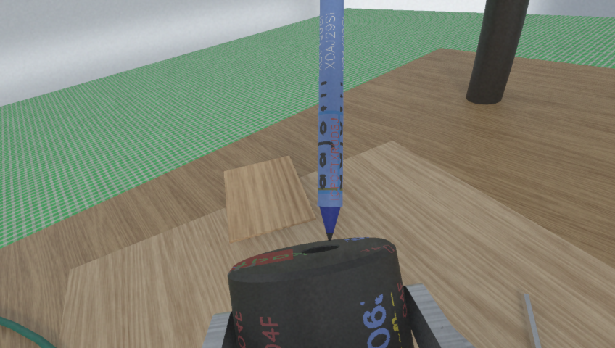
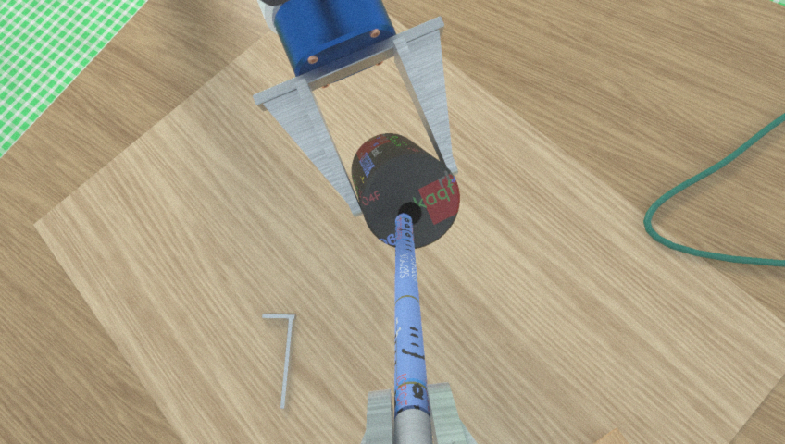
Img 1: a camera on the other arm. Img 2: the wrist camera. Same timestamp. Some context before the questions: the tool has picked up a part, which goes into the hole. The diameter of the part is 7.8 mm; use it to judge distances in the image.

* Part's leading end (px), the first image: (329, 241)
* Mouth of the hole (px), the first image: (320, 248)
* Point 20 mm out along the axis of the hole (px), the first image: (310, 185)
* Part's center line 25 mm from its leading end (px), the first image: (330, 159)
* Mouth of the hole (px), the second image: (410, 213)
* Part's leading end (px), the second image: (403, 213)
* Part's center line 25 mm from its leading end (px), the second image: (404, 233)
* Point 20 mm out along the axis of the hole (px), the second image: (418, 227)
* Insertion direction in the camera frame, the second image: [-0.17, -0.32, 0.93]
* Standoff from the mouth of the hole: 2.2 mm
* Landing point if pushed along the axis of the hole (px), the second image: (402, 212)
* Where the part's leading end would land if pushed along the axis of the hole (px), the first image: (330, 248)
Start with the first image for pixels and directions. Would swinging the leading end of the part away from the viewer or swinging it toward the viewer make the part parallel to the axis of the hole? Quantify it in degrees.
1° toward
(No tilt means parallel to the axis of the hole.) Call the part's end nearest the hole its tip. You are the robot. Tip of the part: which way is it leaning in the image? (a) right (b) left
b
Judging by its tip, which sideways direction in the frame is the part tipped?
Left
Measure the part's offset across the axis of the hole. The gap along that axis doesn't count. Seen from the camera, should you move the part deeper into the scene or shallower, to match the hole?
Deeper
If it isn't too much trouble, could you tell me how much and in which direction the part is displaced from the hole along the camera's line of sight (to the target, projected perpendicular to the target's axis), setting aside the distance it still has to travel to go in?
2.4 mm toward the camera
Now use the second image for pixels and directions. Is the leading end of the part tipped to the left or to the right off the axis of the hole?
Right
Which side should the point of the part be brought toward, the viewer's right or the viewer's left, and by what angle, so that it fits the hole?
The viewer's left, 10°
